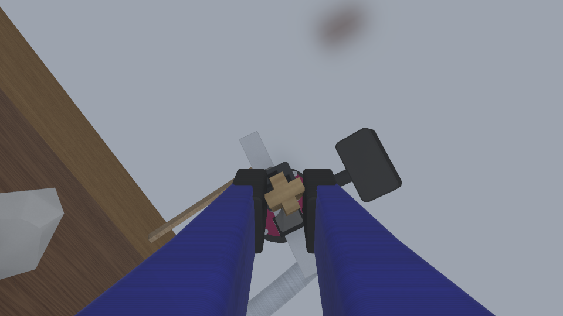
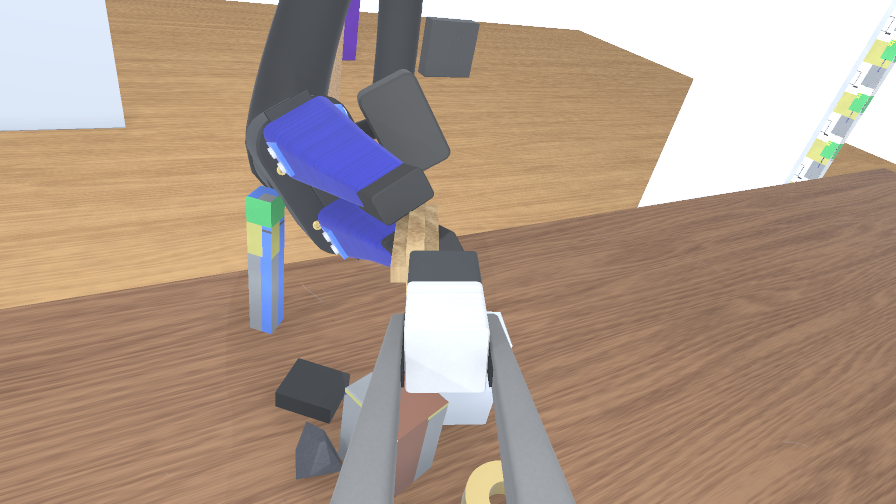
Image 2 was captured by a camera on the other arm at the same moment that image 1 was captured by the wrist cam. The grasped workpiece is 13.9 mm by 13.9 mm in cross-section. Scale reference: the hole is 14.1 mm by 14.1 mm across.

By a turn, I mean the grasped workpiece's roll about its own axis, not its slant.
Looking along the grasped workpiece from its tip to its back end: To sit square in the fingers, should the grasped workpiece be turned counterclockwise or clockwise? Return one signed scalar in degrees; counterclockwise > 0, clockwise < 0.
27
